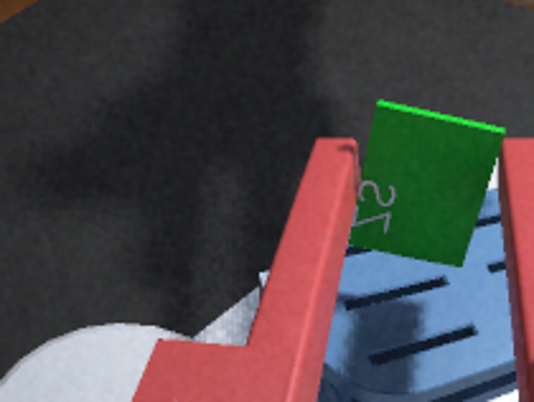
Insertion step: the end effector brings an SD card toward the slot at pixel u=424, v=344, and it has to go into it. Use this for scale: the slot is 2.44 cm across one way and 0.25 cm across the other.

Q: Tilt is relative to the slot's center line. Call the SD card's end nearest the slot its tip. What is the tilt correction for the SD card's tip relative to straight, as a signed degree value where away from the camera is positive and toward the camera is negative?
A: +12°

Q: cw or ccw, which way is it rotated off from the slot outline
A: cw

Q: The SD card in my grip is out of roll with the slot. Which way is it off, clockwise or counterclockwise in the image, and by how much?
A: Clockwise, by 29°.

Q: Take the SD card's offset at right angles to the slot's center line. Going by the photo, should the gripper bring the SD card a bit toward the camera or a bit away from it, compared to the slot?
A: A bit toward the camera, 11 mm.

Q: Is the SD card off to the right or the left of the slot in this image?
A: The left

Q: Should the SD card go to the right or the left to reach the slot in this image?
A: The right
